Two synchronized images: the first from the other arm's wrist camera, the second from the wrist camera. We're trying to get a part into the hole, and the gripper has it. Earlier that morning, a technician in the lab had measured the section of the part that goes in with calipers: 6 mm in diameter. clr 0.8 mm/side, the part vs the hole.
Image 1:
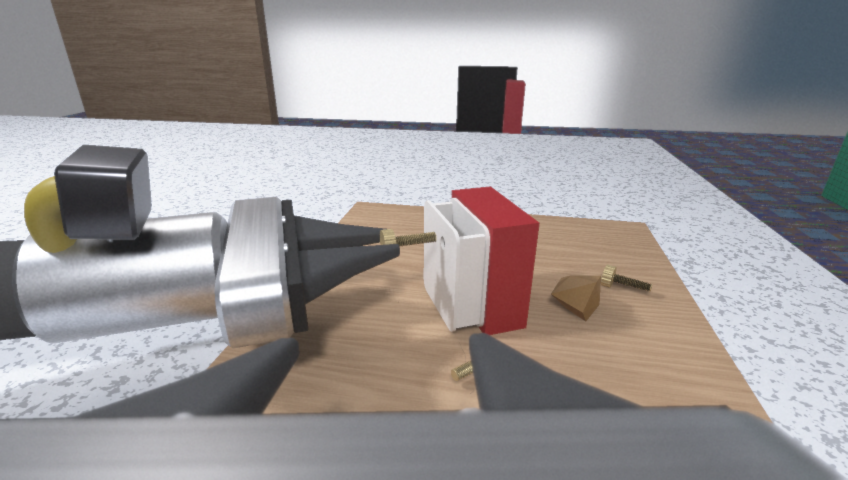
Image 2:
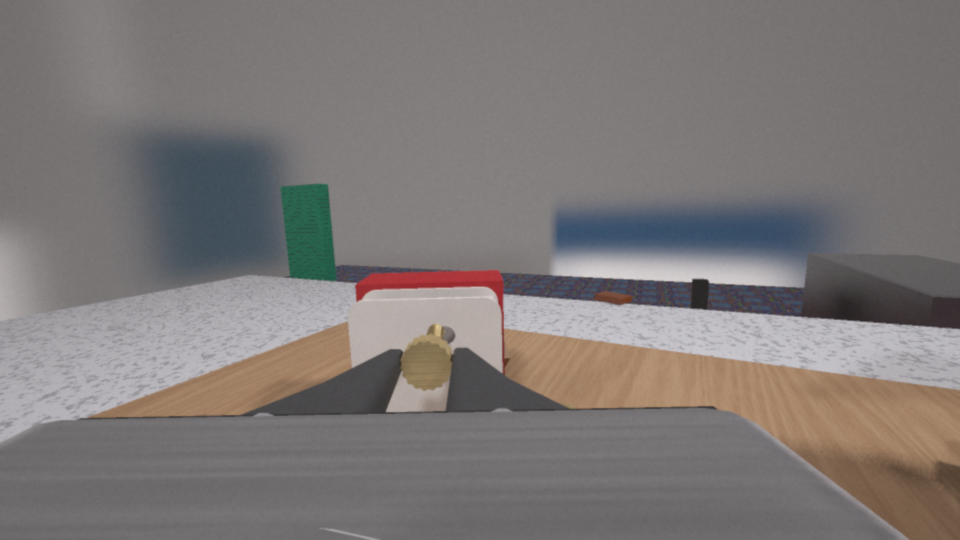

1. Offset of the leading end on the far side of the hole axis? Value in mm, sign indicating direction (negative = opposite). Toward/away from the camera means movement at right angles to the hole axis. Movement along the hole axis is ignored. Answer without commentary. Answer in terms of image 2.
-2.2
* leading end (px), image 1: (435, 236)
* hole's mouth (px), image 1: (442, 243)
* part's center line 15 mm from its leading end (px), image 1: (408, 240)
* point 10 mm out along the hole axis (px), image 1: (425, 245)
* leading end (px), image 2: (436, 331)
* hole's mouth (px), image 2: (444, 336)
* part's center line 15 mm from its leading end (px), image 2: (431, 347)
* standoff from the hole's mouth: 3.6 mm
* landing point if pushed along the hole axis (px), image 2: (437, 328)
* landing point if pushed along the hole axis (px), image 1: (441, 236)
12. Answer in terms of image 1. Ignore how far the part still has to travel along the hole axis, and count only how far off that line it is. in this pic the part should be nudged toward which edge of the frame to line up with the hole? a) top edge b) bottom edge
b
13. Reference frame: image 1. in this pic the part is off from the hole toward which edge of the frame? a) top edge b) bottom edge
a
